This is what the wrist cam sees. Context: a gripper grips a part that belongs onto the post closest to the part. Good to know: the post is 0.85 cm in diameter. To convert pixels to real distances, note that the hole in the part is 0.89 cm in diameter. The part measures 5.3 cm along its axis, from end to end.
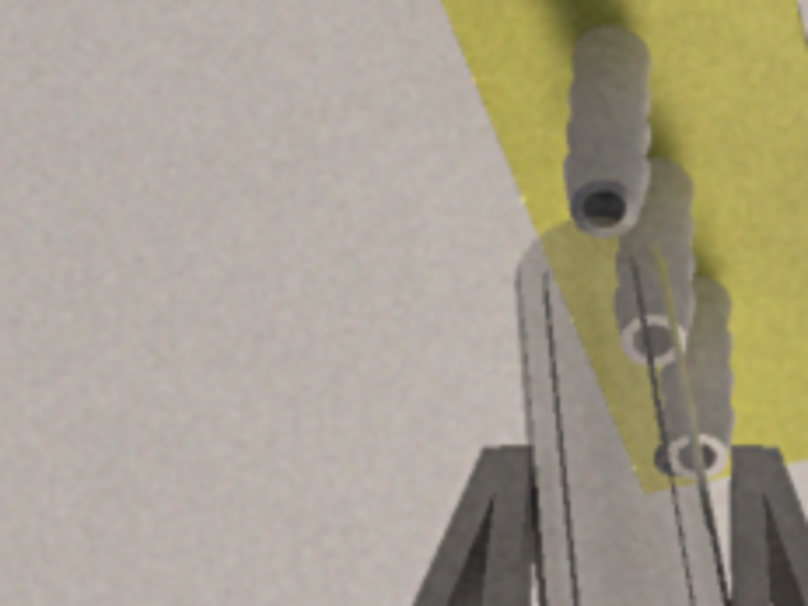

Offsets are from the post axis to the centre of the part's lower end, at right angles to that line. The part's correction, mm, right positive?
0.8 mm
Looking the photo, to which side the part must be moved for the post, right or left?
Right
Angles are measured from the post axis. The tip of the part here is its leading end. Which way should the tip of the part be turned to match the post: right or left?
Right
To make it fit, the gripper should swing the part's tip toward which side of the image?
Right
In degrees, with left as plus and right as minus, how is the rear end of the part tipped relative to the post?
-6°
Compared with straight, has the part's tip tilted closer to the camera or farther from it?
Farther from the camera.
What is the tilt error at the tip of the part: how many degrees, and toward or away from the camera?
5° away from the camera
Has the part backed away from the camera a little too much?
Yes
